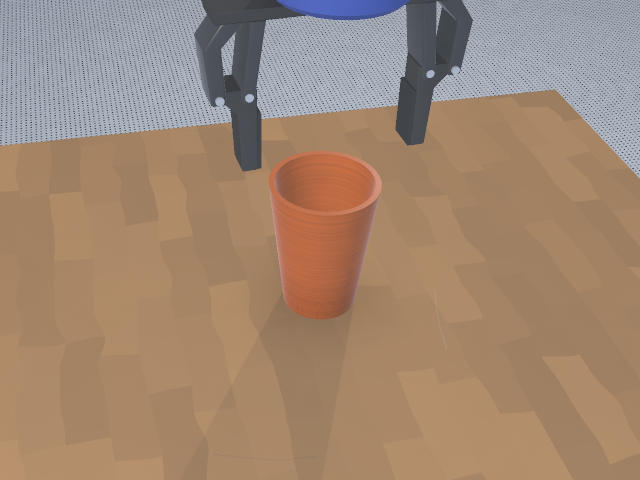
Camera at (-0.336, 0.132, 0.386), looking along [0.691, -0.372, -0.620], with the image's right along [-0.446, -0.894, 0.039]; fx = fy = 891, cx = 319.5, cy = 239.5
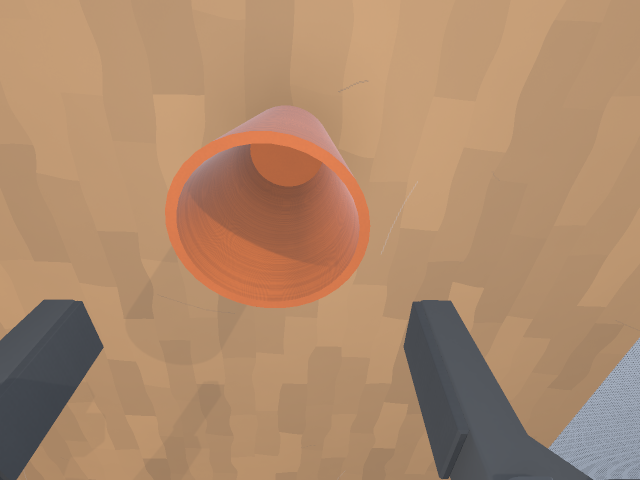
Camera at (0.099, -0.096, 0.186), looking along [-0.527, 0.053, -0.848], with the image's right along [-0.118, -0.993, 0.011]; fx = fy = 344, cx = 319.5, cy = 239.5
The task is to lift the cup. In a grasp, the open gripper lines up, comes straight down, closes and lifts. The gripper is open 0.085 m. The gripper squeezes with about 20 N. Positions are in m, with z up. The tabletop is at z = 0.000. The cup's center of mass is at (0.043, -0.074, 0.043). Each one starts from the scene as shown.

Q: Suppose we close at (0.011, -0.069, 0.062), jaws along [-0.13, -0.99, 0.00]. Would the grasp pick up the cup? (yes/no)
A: no

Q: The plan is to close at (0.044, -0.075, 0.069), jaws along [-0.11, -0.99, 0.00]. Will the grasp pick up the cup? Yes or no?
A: Yes

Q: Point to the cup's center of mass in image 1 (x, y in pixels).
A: (321, 243)

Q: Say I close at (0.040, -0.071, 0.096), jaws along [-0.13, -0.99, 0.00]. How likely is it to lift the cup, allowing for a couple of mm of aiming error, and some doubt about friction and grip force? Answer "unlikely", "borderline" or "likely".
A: unlikely

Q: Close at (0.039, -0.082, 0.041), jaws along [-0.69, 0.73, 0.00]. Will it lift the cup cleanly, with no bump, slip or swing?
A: Yes
